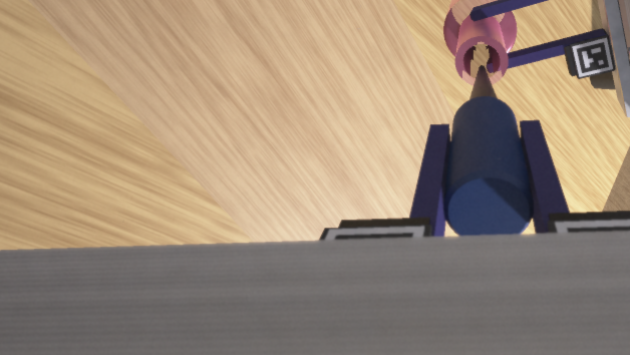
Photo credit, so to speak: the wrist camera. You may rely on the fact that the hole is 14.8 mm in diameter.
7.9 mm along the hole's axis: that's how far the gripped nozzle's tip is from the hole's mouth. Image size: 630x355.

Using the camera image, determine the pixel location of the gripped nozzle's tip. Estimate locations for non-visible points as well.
(481, 68)
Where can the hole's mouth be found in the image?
(481, 62)
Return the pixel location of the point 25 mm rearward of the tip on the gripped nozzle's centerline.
(483, 92)
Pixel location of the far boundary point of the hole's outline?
(482, 79)
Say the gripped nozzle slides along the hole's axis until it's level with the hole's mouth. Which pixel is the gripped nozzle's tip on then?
(481, 62)
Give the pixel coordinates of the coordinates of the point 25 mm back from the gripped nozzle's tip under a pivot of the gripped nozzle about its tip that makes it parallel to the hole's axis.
(483, 92)
